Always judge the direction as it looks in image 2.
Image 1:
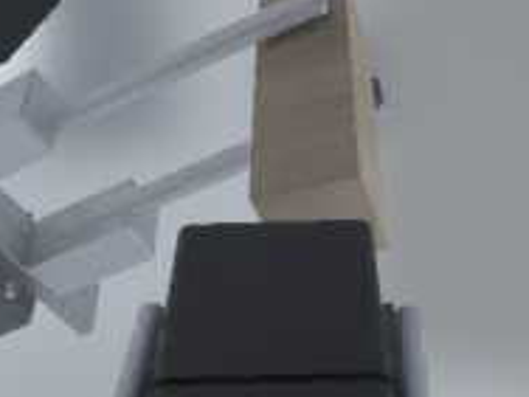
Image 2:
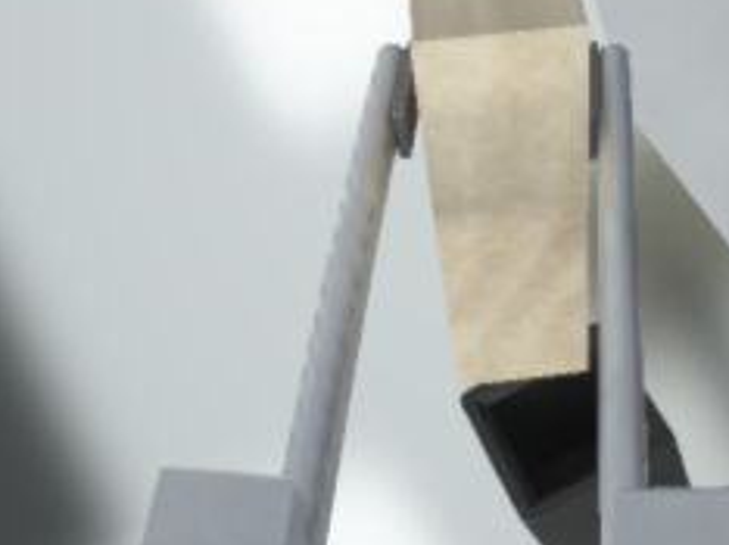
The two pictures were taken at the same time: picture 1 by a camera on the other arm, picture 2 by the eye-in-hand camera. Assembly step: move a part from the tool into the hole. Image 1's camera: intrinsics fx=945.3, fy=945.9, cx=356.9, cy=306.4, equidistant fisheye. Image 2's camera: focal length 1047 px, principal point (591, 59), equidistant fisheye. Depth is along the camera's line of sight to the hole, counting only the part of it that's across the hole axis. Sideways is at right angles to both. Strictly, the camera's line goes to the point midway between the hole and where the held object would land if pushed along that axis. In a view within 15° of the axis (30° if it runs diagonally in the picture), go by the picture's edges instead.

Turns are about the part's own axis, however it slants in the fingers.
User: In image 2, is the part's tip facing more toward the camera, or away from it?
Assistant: Away
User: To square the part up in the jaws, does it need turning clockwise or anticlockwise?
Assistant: Clockwise
